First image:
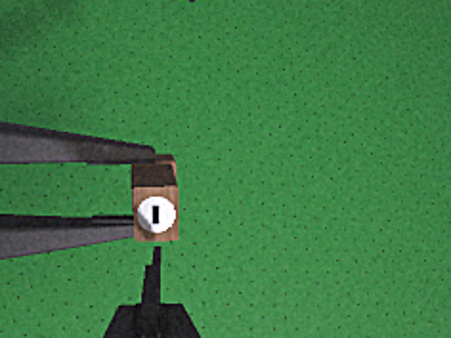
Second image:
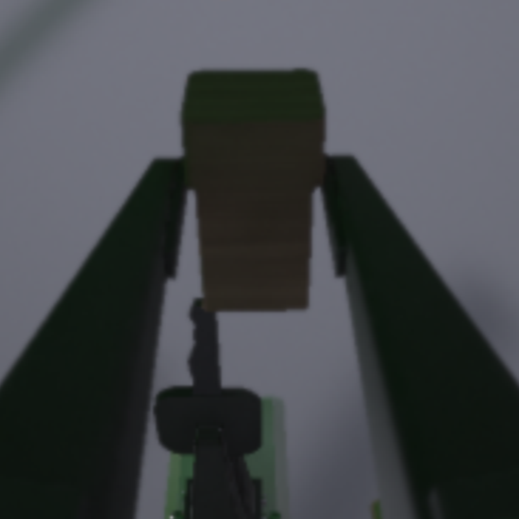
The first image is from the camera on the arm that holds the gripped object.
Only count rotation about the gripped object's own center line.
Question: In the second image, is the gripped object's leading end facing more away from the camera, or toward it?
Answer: toward
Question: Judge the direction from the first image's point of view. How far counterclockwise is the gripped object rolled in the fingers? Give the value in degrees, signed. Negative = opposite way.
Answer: 0
